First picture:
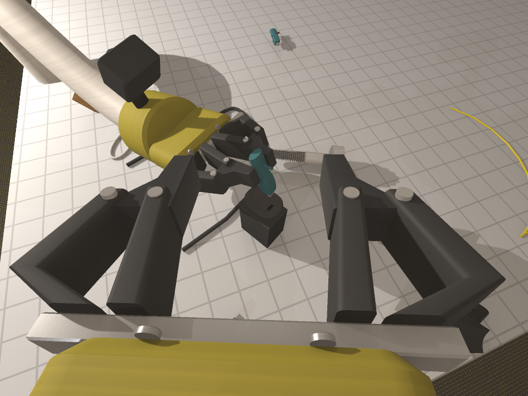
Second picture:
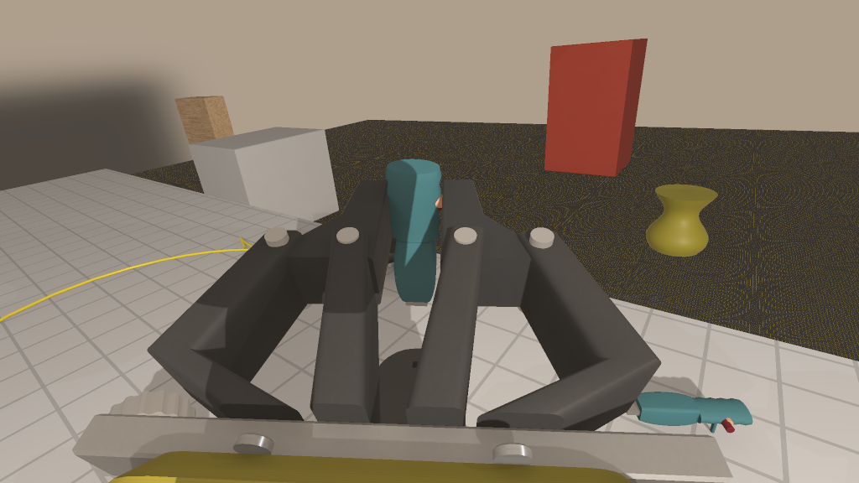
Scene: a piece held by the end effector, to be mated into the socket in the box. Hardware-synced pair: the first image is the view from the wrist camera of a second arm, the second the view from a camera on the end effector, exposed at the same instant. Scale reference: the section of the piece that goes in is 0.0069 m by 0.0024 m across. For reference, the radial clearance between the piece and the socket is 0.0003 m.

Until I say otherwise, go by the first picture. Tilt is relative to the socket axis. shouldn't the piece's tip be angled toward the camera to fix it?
no
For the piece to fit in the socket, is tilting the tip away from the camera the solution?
Yes
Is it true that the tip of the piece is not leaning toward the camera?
No
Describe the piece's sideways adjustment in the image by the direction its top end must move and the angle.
Right, 17°
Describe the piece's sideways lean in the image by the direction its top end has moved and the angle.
Left, 17°
